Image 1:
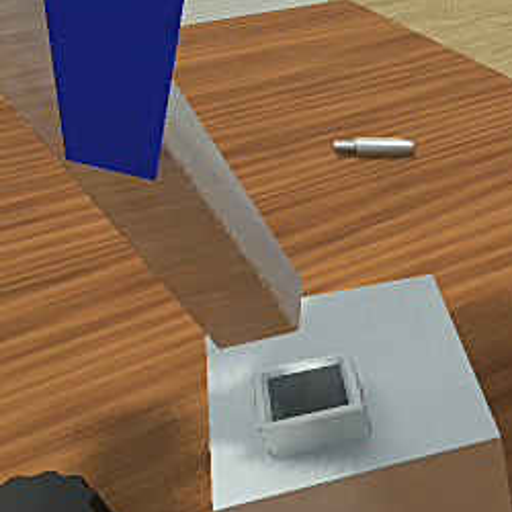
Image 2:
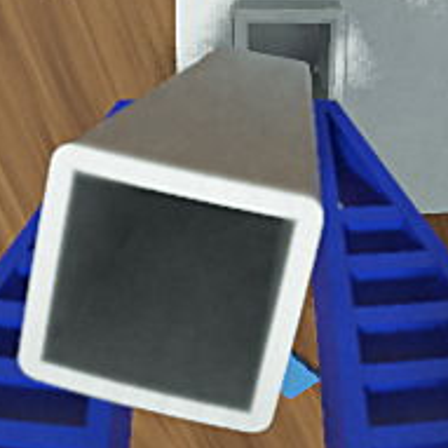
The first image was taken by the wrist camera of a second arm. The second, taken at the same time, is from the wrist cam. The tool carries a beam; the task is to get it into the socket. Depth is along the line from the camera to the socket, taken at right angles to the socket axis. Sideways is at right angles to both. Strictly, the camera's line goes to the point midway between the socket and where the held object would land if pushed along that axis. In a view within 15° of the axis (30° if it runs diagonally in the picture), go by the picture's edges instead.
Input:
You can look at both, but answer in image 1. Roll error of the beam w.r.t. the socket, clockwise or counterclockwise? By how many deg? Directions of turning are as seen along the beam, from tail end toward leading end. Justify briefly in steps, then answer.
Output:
Across its leading end, its midline runs from (221, 321) to (301, 303)
Matched to the socket, that would run from (220, 326) to (300, 298)
So it's rolled about 11° clockwise
Answer: clockwise, 11°
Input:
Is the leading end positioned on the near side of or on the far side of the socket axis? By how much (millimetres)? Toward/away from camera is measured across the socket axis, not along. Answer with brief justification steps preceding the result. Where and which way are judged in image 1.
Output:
Image 1: leading end at (261, 312), socket at (306, 388)
Image 2: leading end at (254, 100), socket at (289, 64)
Let g be the gap along the axis, d the offset away from image 1's camera, and s the offset to the right in image 1
s ≈ -2.3 mm
In image 1 it looks 15.4 mm out along the axis: 0.8 g + 0.6 d + 0.01 s = 15.4
In image 2 it looks -6.6 mm across the axis (right is positive): 0.99 d - 0.12 s = -6.6
Solving: g = 24.5 mm, d = -6.9 mm
Answer: near side, 6.9 mm
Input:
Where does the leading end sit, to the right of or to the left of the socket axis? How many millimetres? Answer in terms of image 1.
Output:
left, 2.3 mm
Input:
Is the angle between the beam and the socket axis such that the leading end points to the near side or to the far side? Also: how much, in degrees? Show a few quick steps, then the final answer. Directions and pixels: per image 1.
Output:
If it were straight, the beam would be seen about 59° from end-on
It's seen about 56° from end-on
Its tail end leans 59 - 56 = 3° to the near side, so its leading end points to the far side
Answer: far side, 3°
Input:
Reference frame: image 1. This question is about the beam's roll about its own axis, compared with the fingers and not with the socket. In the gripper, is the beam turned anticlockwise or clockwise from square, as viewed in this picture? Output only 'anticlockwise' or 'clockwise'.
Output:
clockwise
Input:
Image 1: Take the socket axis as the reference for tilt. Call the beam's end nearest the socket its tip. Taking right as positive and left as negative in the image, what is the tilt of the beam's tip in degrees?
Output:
12°
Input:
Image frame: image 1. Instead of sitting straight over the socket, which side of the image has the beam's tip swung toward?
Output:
Right
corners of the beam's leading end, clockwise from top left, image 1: (225, 295), (303, 277), (299, 330), (216, 350)
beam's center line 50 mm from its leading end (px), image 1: (48, 25)
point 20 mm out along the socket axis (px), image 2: (297, 99)
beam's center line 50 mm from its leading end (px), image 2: (222, 171)
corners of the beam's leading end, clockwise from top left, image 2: (216, 44), (311, 63), (291, 155), (197, 136)
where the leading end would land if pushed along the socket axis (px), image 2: (250, 57)
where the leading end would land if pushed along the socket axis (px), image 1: (302, 410)
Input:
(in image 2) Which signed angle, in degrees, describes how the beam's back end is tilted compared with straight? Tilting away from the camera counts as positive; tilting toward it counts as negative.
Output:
-12°
